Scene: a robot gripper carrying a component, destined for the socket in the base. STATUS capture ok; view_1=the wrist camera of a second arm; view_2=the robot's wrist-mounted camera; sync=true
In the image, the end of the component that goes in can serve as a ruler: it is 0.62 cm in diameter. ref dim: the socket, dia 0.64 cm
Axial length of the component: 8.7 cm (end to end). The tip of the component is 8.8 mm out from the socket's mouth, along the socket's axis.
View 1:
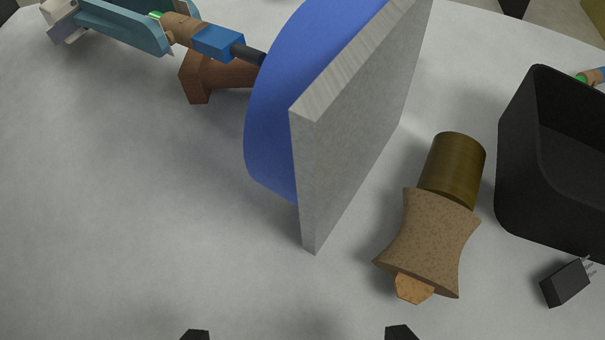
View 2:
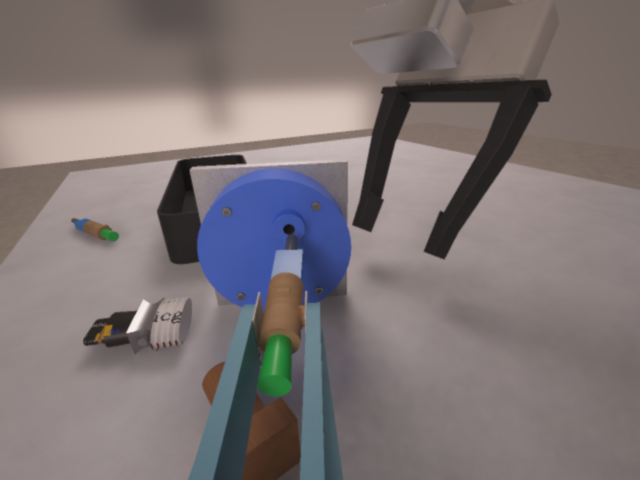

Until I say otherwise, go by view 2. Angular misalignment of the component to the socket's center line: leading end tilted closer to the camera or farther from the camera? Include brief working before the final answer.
If it were straight, the component would be seen about 26° from end-on
It's seen about 32° from end-on
Its tail end leans 32 - 26 = 6° farther from the camera, so its leading end points closer to the camera
=> closer
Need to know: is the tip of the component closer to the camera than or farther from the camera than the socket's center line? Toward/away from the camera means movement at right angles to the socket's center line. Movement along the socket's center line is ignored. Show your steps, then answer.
View 2: leading end at (292, 239), socket at (289, 229)
View 1: leading end at (262, 60), socket at (282, 61)
Let g be the gap along the axis, d the offset away from view 2's camera, and s the offset to the right in view 2
s ≈ 1.5 mm
In view 2 it looks 5.2 mm out along the axis: 0.41 g + 0.91 d - 0.01 s = 5.2
In view 1 it looks 7.5 mm out along the axis: 0.88 g - 0.37 d + 0.31 s = 7.5
Solving: g = 8.7 mm, d = 1.8 mm
=> farther
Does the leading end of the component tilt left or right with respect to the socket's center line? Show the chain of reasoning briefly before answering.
Leading end at (292, 239)
50 mm back along its center line: (284, 303)
If it were straight, that would be at (294, 294)
The difference has a component of 10.6 px left
At about 2.51 px/mm, that's 10.6 / 2.51 = 4.2 mm
Its tail end leans asin(4.2 / 50) = 5° that way, so its leading end points right
=> right
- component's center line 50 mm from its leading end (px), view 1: (189, 32)
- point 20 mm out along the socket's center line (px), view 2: (289, 245)
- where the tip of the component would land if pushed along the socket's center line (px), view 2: (291, 232)
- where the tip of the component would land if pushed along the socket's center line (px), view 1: (281, 67)
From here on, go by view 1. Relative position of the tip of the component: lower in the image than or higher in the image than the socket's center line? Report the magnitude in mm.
lower, 2.2 mm
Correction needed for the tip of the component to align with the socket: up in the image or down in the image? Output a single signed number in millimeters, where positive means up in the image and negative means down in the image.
2.2
